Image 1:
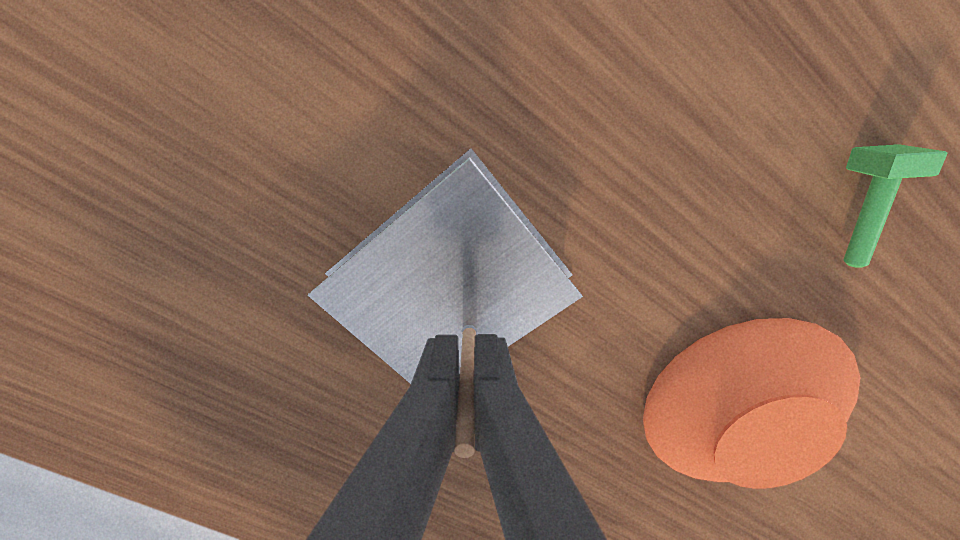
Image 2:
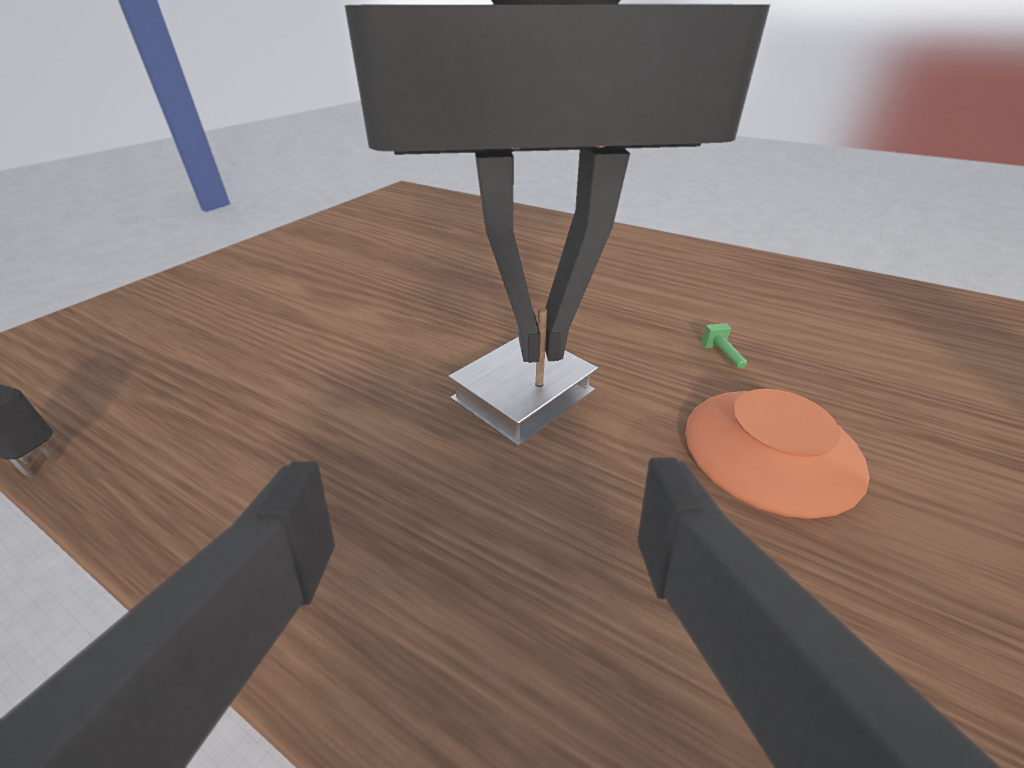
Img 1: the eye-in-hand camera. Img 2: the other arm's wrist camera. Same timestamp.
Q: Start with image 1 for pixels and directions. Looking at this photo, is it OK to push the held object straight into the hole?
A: Yes. It's lined up and straight, so guide it straight in.
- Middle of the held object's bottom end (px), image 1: (469, 333)
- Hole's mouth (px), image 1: (469, 331)
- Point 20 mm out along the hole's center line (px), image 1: (467, 367)
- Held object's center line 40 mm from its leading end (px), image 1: (465, 419)
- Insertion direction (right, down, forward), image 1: [-0.02, -0.43, 0.90]
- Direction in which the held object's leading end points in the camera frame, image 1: [-0.02, -0.43, 0.90]
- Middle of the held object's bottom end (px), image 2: (539, 382)
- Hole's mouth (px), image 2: (539, 384)
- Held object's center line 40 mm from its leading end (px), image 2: (542, 325)
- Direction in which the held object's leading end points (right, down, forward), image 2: [0.00, 0.78, 0.62]
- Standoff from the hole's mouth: 1.4 mm
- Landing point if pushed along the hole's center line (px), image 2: (539, 384)
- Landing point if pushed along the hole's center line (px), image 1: (469, 331)
